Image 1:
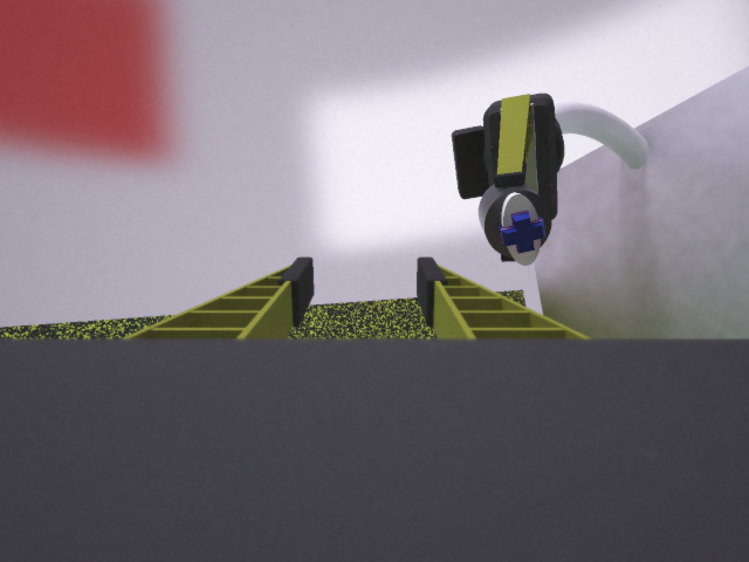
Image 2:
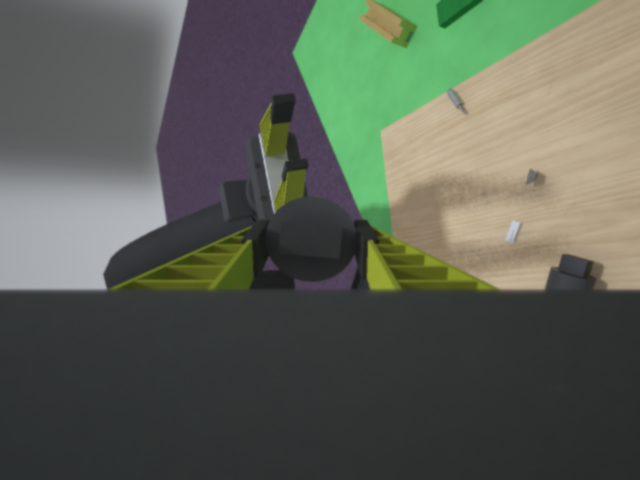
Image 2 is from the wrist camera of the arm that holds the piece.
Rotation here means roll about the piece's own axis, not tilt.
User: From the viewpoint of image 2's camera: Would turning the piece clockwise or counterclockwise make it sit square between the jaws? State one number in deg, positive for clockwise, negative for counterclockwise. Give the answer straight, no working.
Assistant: -4.9
